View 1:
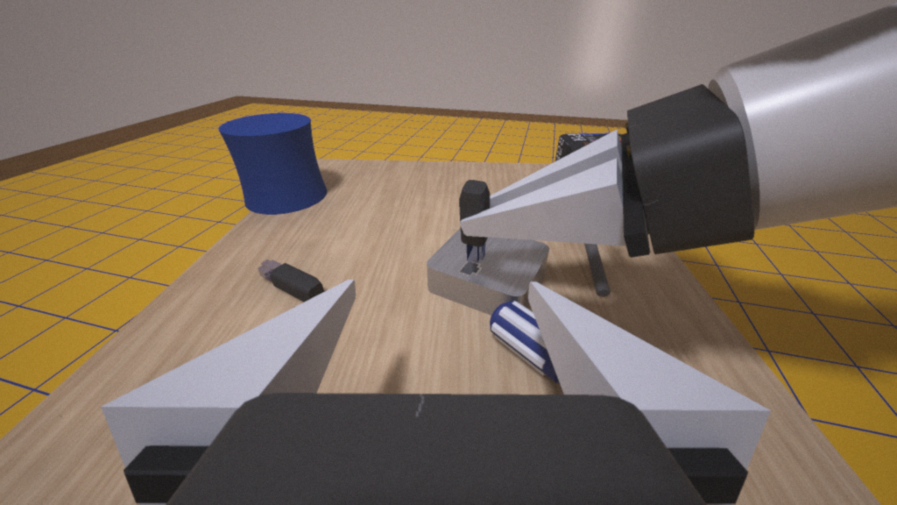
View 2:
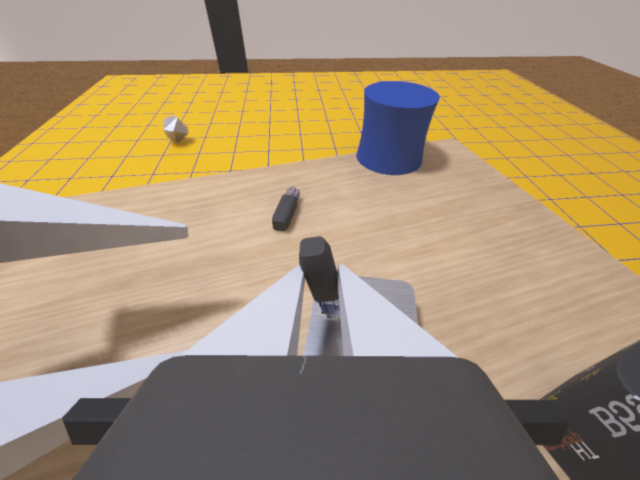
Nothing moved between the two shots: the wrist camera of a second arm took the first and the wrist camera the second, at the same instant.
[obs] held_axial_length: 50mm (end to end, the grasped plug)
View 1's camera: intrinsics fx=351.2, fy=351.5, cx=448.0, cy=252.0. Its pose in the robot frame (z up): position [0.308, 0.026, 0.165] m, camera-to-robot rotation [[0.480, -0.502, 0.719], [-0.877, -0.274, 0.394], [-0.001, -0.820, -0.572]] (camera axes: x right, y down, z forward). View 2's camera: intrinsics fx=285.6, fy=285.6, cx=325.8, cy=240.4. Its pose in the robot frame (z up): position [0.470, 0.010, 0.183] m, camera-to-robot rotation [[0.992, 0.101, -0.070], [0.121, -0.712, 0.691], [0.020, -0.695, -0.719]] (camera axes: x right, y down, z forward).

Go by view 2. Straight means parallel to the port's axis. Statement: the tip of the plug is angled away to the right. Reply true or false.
true
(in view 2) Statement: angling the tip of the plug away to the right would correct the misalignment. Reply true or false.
false
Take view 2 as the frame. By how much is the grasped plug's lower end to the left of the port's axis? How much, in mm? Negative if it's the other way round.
0.1
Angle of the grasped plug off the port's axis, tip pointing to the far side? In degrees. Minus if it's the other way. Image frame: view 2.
2
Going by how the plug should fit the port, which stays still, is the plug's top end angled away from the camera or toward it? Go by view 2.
The top end is angled 2 degrees toward the camera.
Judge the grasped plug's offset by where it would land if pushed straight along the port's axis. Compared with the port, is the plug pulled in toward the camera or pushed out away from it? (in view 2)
Pulled in
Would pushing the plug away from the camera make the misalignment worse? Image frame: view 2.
No
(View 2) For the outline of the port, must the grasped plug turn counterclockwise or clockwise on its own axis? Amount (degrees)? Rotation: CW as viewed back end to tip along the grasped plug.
7° clockwise
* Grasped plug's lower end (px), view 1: (475, 255)
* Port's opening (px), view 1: (469, 268)
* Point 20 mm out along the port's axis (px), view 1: (470, 241)
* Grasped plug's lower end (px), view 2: (332, 305)
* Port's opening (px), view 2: (331, 309)
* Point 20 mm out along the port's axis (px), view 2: (333, 290)
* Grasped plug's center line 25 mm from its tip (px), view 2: (323, 279)
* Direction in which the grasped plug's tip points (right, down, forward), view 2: [0.19, 0.67, 0.72]
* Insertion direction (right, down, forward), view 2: [-0.02, 0.69, 0.72]
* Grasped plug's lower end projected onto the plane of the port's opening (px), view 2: (331, 314)
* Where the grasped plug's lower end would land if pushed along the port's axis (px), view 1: (474, 269)
